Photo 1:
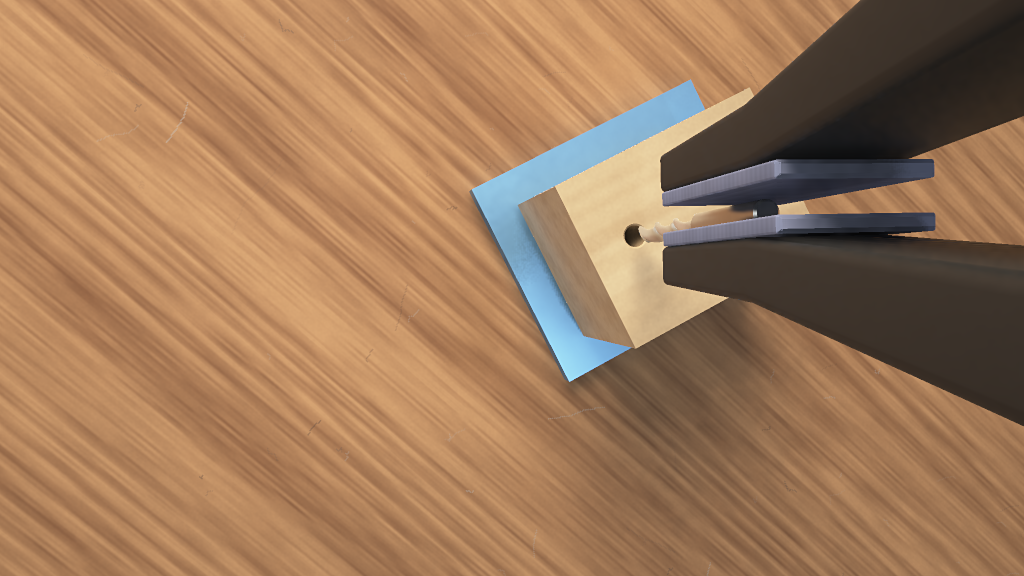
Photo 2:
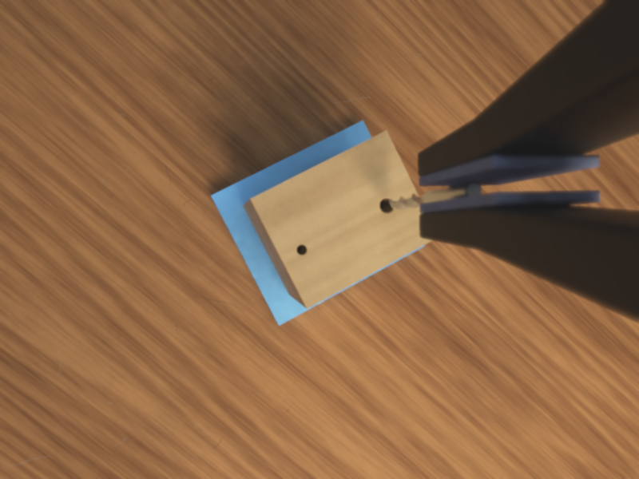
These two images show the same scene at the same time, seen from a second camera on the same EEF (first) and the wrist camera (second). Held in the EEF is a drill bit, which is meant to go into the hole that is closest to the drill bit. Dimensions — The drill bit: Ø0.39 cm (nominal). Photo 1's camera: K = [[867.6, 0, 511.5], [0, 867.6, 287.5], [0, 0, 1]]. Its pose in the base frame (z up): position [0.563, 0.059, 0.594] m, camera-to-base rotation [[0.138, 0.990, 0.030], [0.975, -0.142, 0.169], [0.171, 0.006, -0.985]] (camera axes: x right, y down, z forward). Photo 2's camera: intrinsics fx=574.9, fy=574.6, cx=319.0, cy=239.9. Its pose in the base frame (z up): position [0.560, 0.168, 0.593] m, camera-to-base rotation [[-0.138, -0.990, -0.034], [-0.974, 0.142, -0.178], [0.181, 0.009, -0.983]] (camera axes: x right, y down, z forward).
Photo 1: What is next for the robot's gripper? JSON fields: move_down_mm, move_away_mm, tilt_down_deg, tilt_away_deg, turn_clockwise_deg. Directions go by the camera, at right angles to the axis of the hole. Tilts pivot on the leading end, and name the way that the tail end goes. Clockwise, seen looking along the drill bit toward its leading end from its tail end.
{"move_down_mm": 0.0, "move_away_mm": 0.0, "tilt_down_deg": 0, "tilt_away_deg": 0, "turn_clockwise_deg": 0}
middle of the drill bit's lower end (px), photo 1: (644, 234)
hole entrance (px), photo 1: (635, 236)
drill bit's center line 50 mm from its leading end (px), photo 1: (757, 214)
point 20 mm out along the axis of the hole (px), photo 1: (669, 230)
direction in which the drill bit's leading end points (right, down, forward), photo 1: [-0.17, 0.00, 0.99]
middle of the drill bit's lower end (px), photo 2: (393, 204)
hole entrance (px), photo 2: (386, 205)
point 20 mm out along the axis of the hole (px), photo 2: (408, 201)
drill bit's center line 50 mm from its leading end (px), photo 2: (467, 191)
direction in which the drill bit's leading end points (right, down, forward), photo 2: [-0.19, -0.01, 0.98]
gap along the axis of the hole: 6 mm
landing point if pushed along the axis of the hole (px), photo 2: (387, 205)
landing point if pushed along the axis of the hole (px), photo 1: (635, 236)
